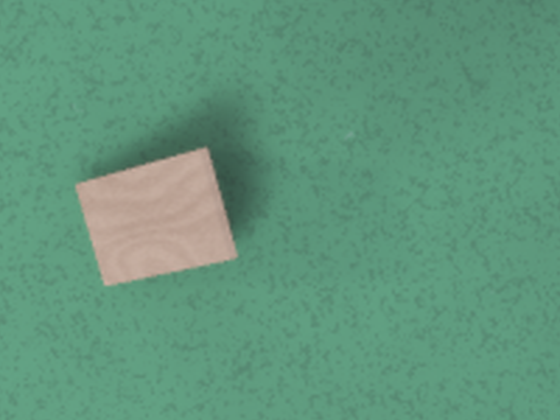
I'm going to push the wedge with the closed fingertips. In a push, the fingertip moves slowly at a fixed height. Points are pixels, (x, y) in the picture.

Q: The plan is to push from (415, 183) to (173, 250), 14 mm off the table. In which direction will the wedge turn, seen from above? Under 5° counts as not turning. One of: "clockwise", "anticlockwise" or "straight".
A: clockwise
